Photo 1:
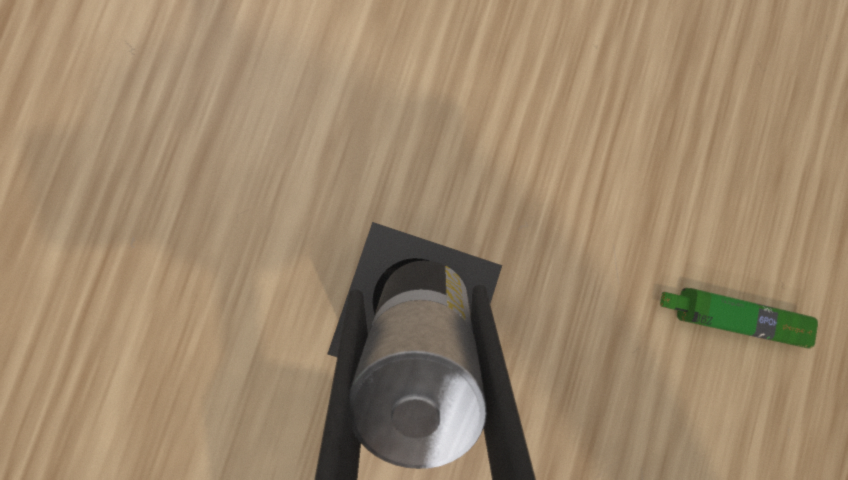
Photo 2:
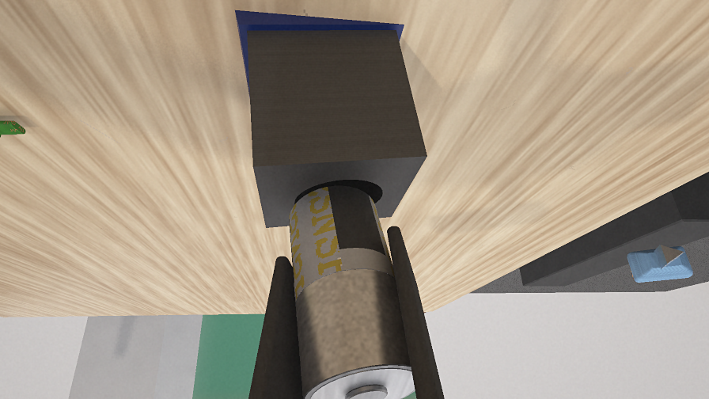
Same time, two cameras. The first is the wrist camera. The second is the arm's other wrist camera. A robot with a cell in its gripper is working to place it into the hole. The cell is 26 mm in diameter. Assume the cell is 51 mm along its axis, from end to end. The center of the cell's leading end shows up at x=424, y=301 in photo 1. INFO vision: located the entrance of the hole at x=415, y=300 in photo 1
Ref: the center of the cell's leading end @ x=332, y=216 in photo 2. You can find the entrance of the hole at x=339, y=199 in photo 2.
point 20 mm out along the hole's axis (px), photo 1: x=419, y=307
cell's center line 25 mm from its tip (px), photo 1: x=421, y=344
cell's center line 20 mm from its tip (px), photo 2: x=343, y=272
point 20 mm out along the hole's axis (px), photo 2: x=348, y=264
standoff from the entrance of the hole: 4.8 mm
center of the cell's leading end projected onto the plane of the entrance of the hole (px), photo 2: x=331, y=201
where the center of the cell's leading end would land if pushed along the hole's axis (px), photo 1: x=423, y=299
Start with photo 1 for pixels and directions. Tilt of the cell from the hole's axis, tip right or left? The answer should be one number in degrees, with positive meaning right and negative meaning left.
6
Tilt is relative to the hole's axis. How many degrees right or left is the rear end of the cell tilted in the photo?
6° left.
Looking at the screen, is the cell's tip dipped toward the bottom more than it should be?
No
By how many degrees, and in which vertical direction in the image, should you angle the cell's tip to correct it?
20° down
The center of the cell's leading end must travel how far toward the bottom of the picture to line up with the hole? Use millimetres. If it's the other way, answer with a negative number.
0.3
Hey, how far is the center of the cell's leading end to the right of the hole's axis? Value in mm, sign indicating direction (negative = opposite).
2.6
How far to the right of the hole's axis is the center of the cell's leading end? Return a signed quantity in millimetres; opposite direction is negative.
2.6
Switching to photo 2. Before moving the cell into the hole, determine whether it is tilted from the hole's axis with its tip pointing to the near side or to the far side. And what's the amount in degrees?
21 degrees to the far side
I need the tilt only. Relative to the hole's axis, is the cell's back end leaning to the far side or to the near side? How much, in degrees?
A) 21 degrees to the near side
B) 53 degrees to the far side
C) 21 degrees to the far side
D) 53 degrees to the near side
A
